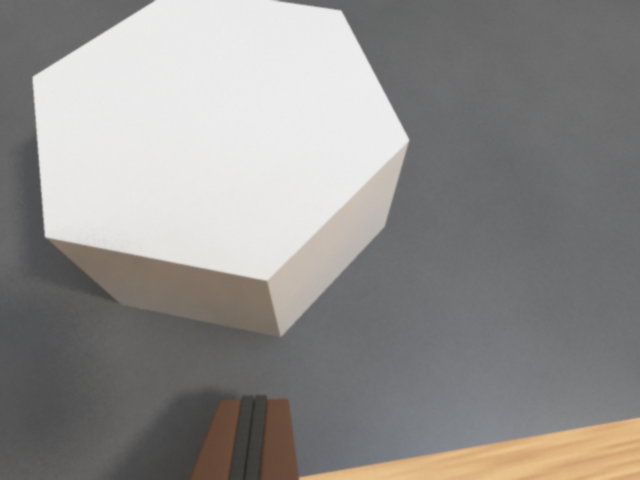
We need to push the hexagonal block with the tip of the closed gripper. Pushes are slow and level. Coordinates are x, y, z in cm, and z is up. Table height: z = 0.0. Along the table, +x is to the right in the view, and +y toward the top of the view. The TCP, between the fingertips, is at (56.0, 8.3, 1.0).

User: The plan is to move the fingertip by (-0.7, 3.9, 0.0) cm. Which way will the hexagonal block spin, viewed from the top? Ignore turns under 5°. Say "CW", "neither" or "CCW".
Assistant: neither

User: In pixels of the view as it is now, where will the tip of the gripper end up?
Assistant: (238, 231)
